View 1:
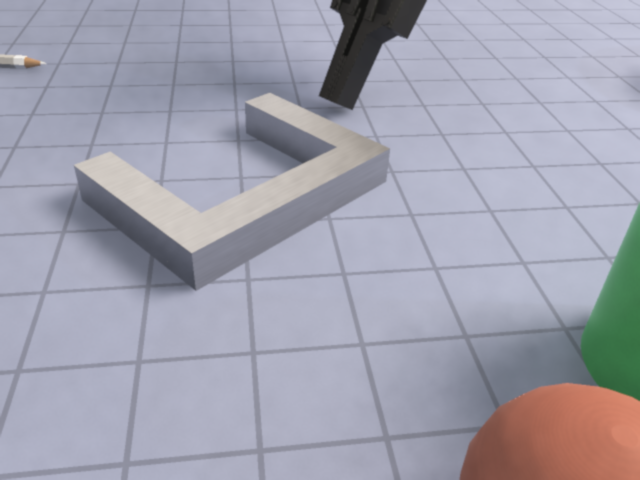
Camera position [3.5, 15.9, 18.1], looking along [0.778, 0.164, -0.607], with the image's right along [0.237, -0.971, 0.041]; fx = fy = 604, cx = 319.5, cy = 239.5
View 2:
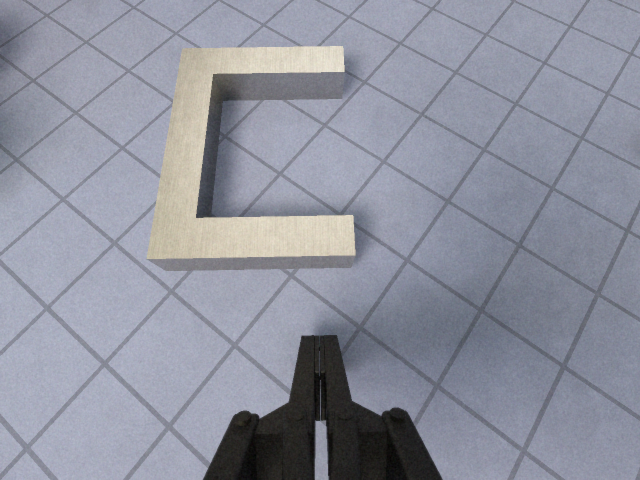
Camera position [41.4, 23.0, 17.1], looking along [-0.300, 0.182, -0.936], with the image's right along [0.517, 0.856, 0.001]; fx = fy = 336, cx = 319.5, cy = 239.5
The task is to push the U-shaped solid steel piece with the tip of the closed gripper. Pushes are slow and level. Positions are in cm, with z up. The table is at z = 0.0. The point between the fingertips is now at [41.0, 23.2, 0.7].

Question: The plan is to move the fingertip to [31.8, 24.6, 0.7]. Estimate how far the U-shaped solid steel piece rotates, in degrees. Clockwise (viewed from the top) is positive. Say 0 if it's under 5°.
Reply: 0

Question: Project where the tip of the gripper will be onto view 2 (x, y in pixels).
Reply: [254, 191]

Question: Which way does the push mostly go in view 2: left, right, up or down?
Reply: up

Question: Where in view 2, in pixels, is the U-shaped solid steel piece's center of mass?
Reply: [239, 150]

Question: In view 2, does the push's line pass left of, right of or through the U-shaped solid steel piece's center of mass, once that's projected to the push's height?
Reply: Through it

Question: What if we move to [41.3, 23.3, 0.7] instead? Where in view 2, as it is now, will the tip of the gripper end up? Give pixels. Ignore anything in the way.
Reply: [324, 360]

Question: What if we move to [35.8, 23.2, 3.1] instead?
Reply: [259, 248]

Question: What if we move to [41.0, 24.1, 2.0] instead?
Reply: [338, 342]

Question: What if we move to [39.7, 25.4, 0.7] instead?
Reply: [345, 306]
